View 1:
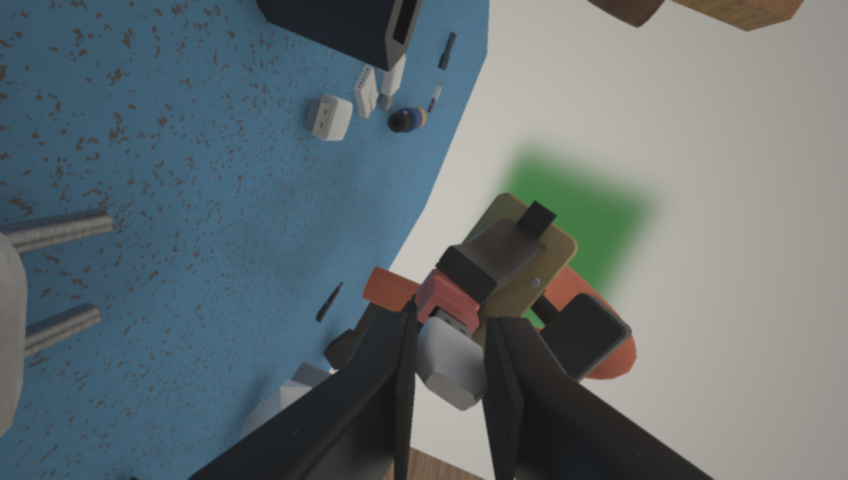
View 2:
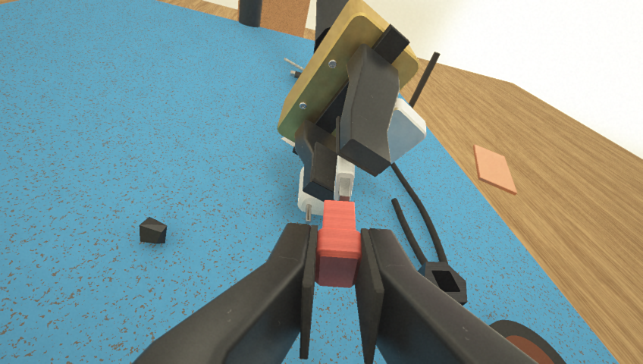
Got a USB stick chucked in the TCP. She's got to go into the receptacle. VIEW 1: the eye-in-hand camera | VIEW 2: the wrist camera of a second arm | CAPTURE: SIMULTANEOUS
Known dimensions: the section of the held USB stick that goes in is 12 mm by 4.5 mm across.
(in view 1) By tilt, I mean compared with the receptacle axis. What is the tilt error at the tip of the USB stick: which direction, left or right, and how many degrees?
Right, 2°

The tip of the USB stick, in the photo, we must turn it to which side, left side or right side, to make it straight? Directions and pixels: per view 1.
left

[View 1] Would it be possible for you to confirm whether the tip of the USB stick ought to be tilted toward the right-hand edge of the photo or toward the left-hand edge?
It ought to be tilted toward the left-hand edge.

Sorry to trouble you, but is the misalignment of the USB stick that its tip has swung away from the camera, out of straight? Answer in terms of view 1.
Yes

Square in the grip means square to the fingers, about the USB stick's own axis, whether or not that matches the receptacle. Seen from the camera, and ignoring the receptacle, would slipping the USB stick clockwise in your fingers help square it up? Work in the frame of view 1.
No

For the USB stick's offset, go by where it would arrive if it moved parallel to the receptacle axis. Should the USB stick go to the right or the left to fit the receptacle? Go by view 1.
It should go to the left.

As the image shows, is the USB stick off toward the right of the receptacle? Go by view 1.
Yes

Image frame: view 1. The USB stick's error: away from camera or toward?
Toward the camera.

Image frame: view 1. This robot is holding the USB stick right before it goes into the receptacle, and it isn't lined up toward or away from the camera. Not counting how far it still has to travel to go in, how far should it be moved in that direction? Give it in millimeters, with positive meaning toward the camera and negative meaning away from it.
-2 mm
